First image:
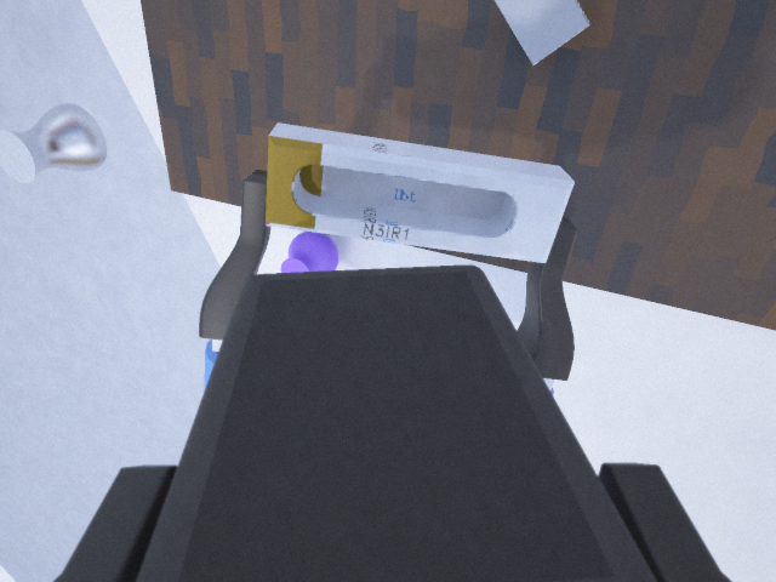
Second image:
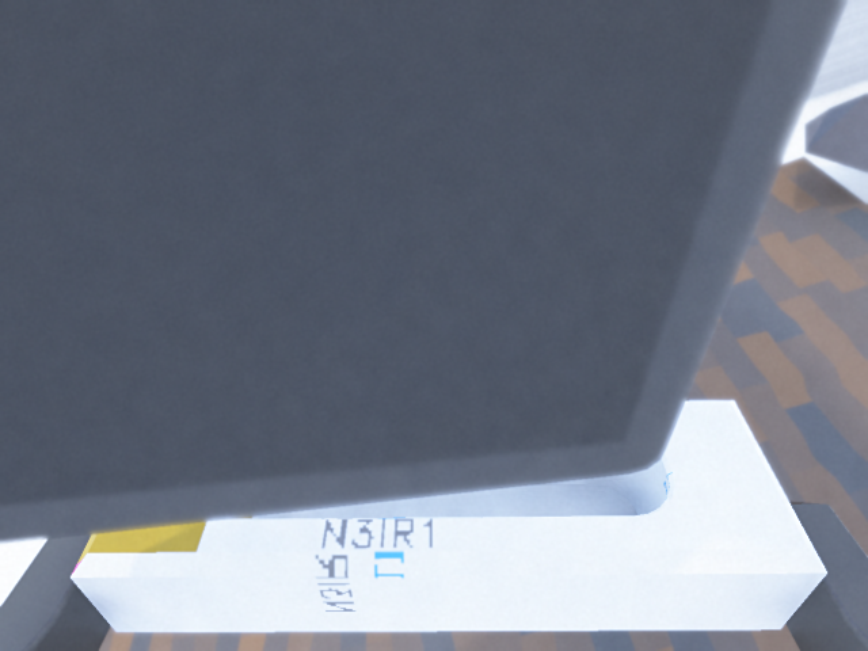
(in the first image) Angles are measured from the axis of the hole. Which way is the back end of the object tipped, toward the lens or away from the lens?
Toward the lens
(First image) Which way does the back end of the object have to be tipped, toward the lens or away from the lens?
Away from the lens
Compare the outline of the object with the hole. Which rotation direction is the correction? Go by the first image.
Clockwise
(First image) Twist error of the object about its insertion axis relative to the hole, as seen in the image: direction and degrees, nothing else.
counterclockwise 9°
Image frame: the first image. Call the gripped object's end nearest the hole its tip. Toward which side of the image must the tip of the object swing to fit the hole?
Right
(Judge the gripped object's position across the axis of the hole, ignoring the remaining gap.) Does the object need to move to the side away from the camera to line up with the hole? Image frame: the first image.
No
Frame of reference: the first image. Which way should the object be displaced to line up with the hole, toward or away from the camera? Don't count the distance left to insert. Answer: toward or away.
toward
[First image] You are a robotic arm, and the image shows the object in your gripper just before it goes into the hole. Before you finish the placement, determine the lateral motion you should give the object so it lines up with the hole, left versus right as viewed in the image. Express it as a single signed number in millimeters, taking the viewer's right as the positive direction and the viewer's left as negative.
+12.0 mm
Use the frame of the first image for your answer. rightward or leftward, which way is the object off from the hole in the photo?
leftward
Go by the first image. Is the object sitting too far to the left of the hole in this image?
Yes
